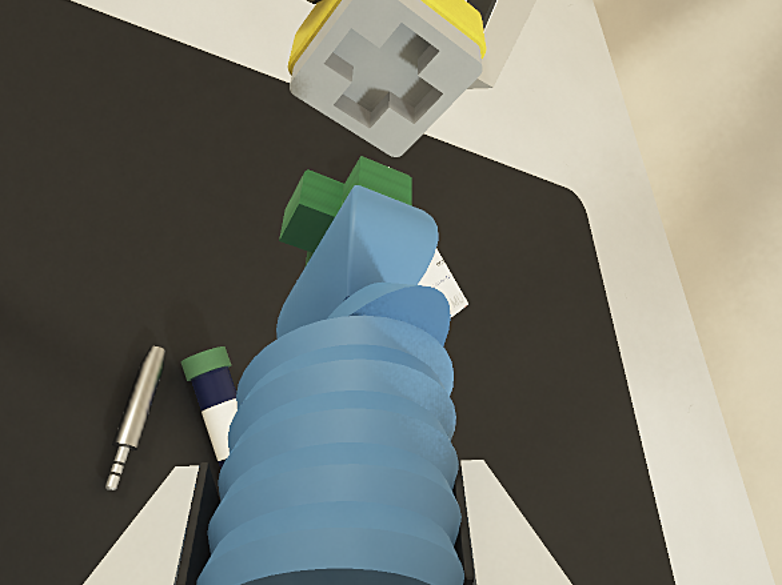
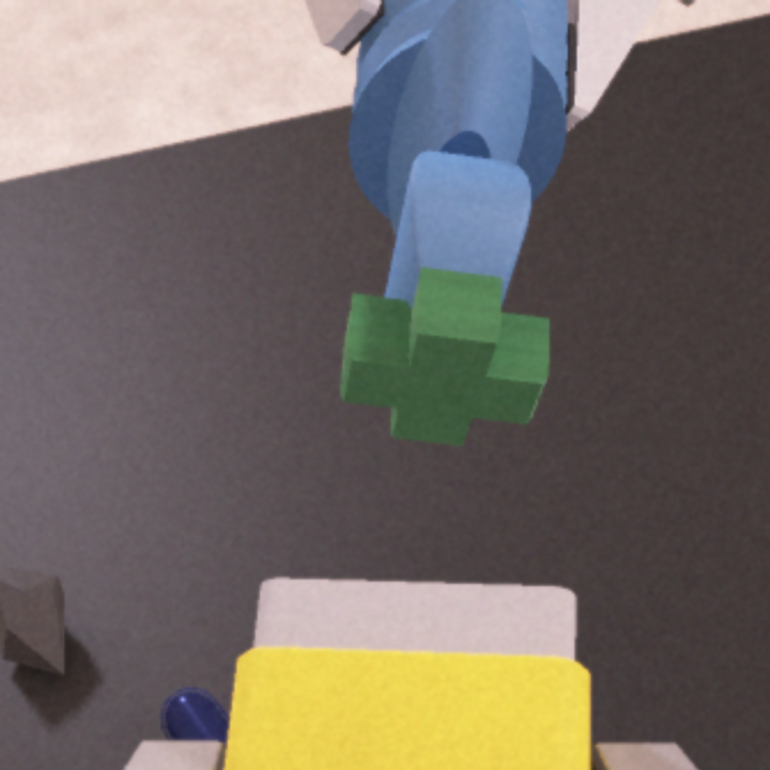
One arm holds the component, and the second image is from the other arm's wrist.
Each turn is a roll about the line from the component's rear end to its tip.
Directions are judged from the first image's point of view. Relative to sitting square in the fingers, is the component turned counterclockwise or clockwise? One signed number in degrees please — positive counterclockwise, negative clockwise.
-26

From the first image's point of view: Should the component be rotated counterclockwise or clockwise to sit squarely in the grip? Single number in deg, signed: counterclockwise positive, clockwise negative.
26

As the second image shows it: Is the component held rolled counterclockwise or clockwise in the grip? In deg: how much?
26° counterclockwise

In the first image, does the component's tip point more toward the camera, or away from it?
Away
